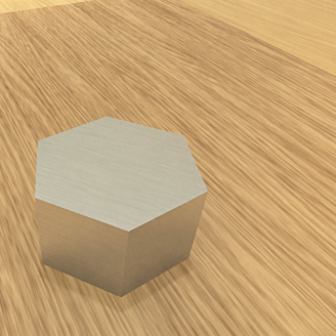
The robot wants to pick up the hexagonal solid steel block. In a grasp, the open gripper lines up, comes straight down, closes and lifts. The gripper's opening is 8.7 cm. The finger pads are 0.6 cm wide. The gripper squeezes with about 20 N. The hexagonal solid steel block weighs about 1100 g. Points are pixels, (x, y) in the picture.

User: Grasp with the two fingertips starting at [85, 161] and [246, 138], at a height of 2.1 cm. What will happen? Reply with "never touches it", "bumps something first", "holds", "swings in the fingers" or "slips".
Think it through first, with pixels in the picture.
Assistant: Way in: a finger hits the hexagonal solid steel block at [87, 132].
Answer: bumps something first
